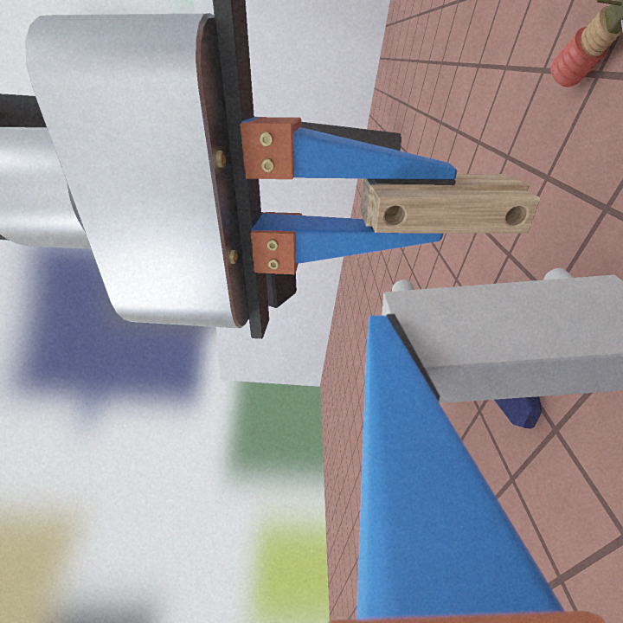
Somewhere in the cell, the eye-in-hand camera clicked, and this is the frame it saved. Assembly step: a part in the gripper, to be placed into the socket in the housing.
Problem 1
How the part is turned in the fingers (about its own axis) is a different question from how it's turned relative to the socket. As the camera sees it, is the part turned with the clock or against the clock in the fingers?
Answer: against
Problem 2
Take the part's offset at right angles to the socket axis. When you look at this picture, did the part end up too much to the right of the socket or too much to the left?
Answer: left
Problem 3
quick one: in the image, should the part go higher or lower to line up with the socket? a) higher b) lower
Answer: a
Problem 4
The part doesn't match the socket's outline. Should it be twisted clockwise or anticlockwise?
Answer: clockwise
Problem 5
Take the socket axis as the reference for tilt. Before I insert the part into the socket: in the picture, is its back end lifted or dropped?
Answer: Dropped
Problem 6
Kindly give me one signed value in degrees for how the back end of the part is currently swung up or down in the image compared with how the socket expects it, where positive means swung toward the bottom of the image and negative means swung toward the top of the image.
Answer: +5°
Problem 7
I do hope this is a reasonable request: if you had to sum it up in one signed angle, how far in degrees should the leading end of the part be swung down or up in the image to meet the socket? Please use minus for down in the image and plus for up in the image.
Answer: -5°
